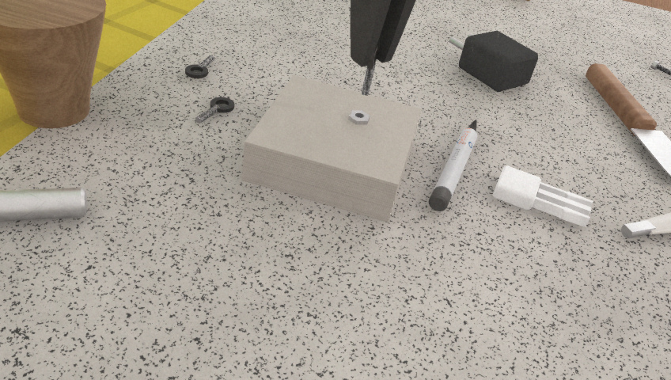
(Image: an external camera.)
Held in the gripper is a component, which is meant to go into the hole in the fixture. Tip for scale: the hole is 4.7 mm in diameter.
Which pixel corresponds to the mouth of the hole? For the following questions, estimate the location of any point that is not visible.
[359, 115]

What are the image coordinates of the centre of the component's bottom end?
[364, 94]

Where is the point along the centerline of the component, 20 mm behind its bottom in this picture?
[373, 57]

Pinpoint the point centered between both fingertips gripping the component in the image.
[370, 61]

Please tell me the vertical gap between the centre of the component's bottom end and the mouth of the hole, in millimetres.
10.8 mm

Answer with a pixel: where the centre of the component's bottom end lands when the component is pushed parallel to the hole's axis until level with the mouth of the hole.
[361, 112]

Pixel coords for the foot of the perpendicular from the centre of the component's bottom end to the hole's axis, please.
[363, 96]

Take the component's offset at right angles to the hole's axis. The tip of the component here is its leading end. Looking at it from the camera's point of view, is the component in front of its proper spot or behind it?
behind

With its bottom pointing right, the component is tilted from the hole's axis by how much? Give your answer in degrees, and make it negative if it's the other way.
-1
